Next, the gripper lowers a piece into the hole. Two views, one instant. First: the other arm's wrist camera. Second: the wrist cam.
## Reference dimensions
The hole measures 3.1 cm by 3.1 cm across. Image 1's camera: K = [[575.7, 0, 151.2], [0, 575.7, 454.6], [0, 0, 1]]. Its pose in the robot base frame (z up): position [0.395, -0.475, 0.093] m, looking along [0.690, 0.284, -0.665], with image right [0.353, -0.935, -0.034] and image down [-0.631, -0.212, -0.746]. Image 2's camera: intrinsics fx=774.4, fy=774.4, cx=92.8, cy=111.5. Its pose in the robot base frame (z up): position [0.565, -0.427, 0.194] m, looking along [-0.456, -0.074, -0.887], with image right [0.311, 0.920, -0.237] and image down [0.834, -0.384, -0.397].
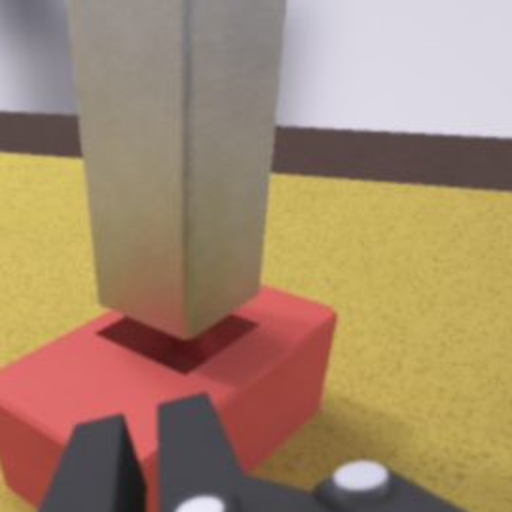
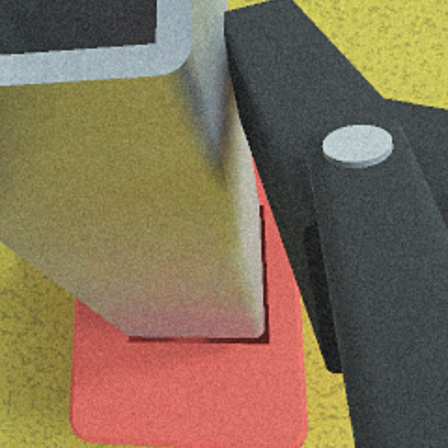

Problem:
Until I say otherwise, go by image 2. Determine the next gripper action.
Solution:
It's lined up and straight, so slide it straight in.
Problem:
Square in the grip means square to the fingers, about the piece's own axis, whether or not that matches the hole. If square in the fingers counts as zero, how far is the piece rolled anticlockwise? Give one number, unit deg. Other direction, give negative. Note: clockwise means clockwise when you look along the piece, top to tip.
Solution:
-12
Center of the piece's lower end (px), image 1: (178, 297)
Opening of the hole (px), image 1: (177, 328)
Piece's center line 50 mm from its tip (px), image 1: (177, 57)
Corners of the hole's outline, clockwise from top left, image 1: (93, 333), (170, 291), (260, 324), (185, 375)
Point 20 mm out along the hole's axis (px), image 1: (177, 253)
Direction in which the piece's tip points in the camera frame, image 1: [0.04, 0.75, 0.67]
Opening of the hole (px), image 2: (197, 272)
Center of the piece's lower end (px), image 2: (191, 265)
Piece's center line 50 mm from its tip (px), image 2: (152, 195)
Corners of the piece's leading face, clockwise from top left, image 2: (125, 201), (259, 197), (264, 338), (121, 336)
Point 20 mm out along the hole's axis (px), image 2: (185, 251)
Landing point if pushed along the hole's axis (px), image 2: (195, 274)
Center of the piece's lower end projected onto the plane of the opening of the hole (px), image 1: (178, 328)
